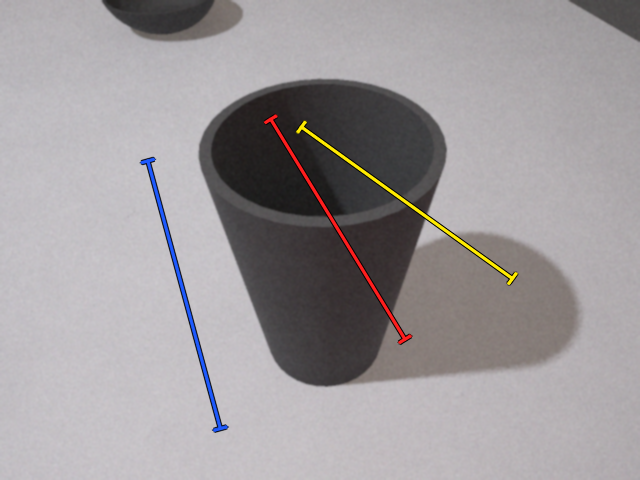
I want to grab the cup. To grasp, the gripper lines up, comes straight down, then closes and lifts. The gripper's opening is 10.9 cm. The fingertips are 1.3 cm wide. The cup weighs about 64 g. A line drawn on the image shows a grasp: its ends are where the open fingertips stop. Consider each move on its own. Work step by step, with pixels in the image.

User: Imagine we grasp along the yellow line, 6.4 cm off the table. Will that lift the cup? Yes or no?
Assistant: Open fingertips: [301, 127] and [512, 278]
Way in: clear.
The fingers overlap it by 3.8 cm from their tips.
They meet a corner or a slope.
That's too steep for friction to hold.
Answer: No

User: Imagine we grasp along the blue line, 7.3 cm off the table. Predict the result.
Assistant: Open fingertips: [147, 160] and [220, 428]
Way in: clear.
Between the pads: nothing. They close 0.8 cm to the side of it.
Answer: The fingers miss it, and close on air.
